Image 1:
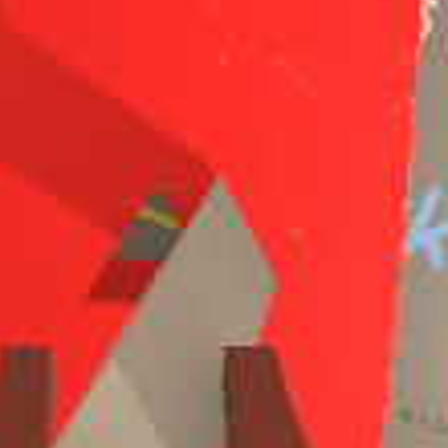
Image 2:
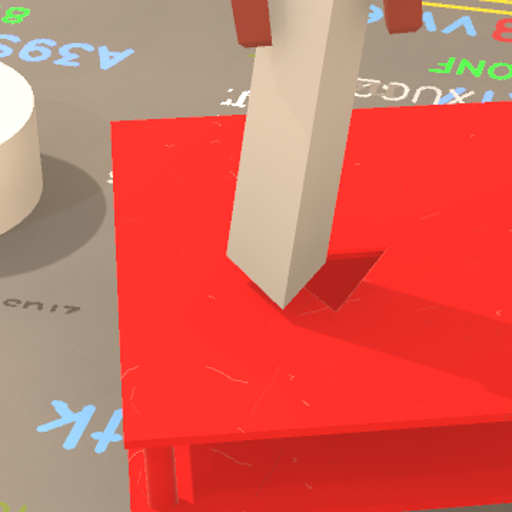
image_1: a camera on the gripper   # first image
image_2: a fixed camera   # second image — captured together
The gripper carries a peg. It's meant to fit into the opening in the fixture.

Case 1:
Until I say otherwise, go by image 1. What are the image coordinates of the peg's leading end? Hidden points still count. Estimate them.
[217, 242]

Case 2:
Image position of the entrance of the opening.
[154, 264]

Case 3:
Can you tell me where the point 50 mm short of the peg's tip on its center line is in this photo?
[154, 369]

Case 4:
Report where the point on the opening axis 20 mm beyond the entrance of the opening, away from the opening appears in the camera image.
[149, 313]

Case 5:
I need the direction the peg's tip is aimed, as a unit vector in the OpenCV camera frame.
[0.21, -0.41, 0.89]

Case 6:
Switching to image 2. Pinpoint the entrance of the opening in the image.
[329, 270]

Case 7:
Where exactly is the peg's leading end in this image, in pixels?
[278, 275]

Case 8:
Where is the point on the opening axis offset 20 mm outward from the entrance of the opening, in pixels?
[327, 176]

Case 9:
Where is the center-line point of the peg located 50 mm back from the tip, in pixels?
[317, 30]

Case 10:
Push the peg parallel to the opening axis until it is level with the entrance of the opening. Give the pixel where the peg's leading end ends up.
[278, 288]

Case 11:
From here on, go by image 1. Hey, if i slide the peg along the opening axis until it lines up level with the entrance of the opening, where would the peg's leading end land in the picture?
[217, 236]

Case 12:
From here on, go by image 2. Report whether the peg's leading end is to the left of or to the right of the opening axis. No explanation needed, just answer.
Left

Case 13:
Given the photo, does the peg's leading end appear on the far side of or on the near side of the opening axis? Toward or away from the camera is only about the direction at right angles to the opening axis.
Near side

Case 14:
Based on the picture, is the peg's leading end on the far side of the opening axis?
No

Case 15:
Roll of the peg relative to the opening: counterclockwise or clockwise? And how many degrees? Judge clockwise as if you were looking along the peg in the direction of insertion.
0°

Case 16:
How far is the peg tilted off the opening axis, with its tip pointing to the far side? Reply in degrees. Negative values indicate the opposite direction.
1

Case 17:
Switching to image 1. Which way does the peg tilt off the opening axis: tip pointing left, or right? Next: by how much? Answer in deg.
Right, 9°

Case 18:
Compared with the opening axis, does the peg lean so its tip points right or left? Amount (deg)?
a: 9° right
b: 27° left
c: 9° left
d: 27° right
a
